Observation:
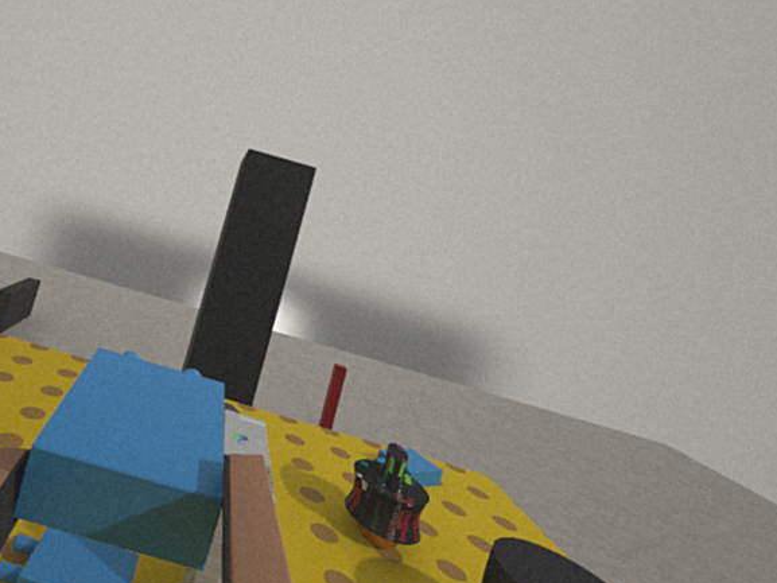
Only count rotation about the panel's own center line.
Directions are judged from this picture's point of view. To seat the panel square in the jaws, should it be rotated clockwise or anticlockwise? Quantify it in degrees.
14° anticlockwise

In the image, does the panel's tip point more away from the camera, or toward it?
Away

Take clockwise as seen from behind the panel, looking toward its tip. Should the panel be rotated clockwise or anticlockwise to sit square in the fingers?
Anticlockwise
